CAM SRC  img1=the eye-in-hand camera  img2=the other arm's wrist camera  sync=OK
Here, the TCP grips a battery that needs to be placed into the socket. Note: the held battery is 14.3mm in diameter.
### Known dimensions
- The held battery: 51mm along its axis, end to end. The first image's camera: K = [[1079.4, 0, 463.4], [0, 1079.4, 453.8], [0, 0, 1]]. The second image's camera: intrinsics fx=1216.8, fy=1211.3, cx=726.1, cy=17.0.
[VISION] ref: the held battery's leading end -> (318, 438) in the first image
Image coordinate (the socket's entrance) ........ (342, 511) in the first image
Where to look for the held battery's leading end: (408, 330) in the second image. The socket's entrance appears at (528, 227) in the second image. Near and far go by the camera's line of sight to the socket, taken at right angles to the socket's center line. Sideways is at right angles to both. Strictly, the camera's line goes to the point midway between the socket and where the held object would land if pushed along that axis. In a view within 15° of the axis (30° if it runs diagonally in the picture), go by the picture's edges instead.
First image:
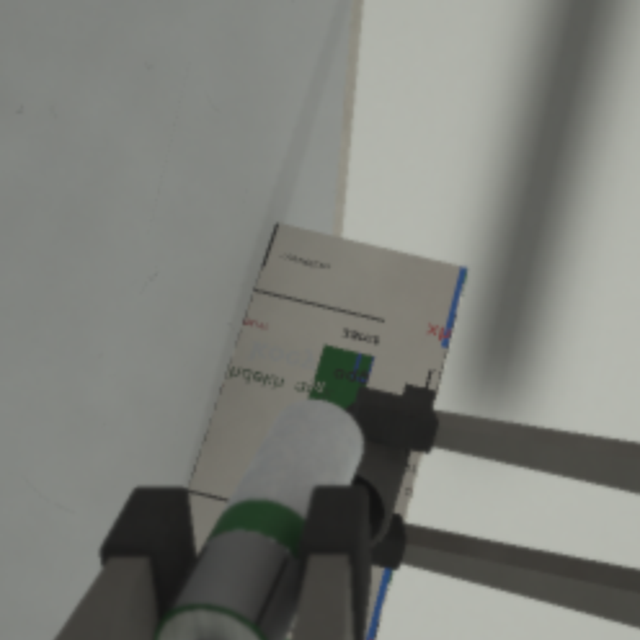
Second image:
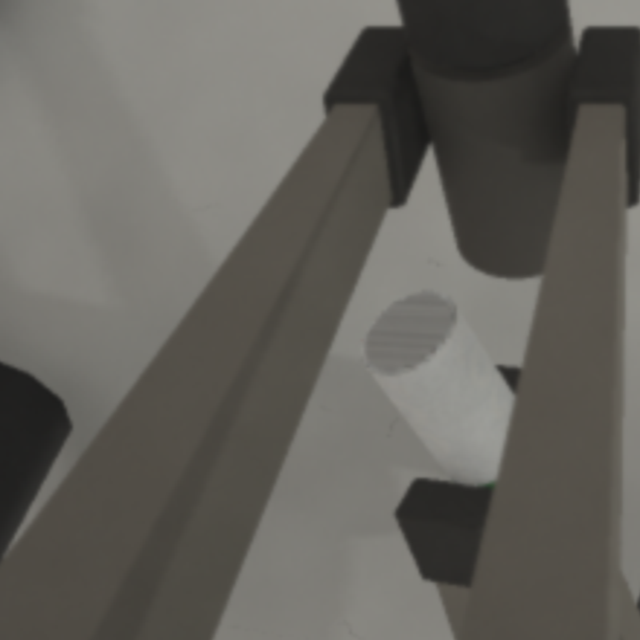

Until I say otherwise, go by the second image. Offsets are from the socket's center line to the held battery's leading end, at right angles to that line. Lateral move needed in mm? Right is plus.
18 mm

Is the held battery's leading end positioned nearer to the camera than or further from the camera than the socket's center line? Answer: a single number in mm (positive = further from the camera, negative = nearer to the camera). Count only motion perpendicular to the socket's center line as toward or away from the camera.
12

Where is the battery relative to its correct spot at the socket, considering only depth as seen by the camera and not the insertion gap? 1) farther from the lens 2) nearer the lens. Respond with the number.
1

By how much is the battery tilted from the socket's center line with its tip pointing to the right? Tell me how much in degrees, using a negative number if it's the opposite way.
-13

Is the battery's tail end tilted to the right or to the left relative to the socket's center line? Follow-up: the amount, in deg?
Right, 13°
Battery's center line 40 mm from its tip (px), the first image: (239, 600)
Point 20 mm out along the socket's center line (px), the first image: (324, 555)
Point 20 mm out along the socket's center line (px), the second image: (548, 333)
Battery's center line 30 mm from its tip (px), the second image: (491, 450)
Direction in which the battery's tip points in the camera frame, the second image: [-0.28, -0.77, -0.58]
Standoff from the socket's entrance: 24 mm
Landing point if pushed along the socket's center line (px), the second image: (370, 205)
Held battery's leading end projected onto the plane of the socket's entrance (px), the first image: (342, 398)
